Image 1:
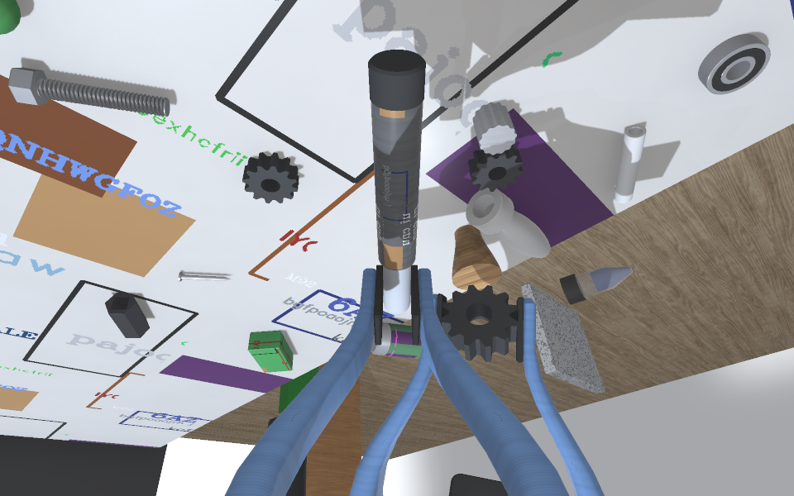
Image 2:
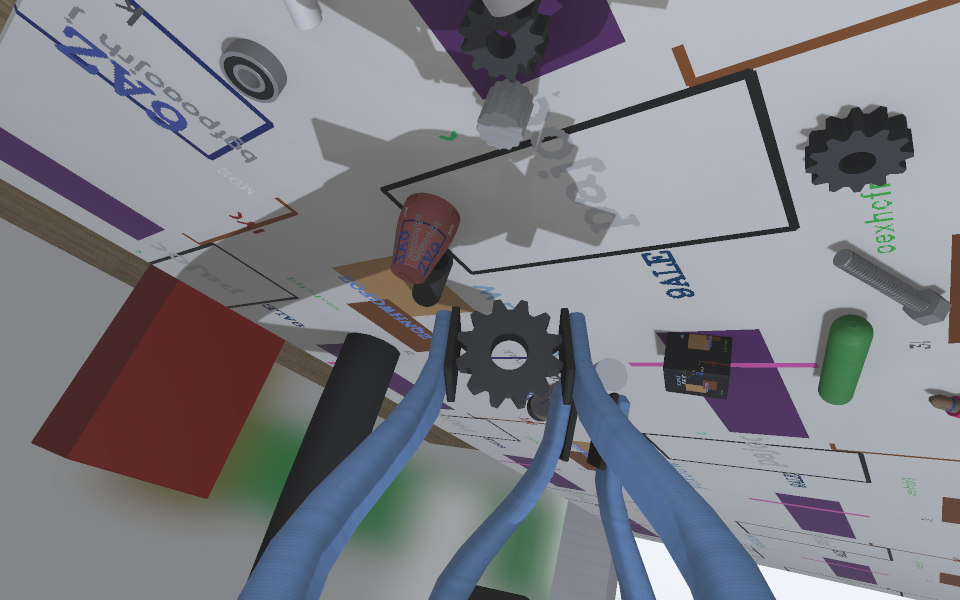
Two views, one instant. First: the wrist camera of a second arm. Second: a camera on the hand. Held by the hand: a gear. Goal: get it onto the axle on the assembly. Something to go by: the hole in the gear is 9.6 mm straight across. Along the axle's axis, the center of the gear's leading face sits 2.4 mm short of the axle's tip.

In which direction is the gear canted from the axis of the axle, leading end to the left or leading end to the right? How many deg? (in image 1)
Left, 10°

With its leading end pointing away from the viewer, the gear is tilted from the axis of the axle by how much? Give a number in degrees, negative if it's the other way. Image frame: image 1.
1
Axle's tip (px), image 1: [396, 302]
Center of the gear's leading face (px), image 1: [478, 313]
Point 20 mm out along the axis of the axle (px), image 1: [396, 333]
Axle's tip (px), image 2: [611, 374]
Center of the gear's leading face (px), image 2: [509, 358]
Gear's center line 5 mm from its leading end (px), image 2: [509, 354]
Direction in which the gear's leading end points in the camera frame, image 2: [0.05, 0.30, 0.95]
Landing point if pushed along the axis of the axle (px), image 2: [507, 359]
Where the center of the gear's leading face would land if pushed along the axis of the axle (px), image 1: [479, 309]

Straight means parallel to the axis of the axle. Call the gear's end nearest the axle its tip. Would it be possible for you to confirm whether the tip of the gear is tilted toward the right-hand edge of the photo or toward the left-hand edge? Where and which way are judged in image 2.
It is tilted toward the right-hand edge.
